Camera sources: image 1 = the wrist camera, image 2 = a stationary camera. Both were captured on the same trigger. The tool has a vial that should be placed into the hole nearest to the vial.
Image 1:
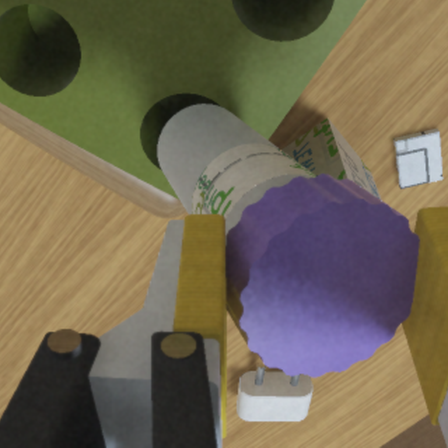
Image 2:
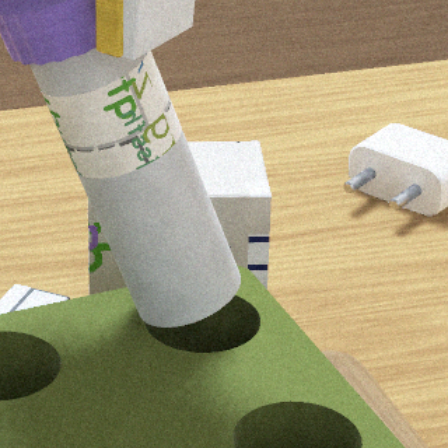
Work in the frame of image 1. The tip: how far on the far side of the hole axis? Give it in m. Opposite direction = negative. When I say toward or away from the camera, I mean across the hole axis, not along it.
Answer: +0.0008
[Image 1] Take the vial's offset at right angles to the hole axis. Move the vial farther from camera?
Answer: No
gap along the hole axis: 0.0046 m
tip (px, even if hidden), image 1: [201, 147]
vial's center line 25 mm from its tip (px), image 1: [224, 172]
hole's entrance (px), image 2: [202, 319]
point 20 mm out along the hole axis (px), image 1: [183, 169]
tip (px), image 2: [190, 296]
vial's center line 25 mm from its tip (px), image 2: [157, 217]
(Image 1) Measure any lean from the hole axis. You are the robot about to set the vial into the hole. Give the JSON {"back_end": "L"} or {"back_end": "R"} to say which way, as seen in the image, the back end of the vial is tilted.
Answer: {"back_end": "R"}
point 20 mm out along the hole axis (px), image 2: [204, 252]
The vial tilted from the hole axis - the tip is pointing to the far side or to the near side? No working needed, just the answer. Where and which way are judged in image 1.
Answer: far side
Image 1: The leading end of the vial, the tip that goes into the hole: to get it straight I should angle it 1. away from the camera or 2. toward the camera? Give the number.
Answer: 2
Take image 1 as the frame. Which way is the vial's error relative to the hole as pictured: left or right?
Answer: Right
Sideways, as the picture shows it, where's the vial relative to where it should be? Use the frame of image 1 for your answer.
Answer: Too far right
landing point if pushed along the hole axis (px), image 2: [190, 311]
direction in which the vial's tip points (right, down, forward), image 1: [-0.28, -0.15, 0.95]
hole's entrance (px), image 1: [187, 137]
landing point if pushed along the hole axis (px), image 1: [202, 140]
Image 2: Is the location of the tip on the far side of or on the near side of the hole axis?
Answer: far side
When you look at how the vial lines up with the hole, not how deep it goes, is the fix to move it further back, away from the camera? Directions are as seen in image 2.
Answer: No
